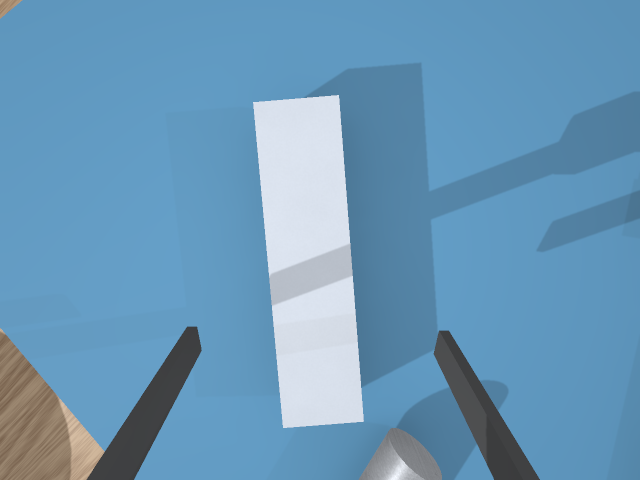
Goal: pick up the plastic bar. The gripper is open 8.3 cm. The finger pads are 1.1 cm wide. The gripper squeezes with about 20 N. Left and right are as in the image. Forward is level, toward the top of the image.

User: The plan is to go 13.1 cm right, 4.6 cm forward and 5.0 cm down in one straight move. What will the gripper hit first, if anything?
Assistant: The plastic bar
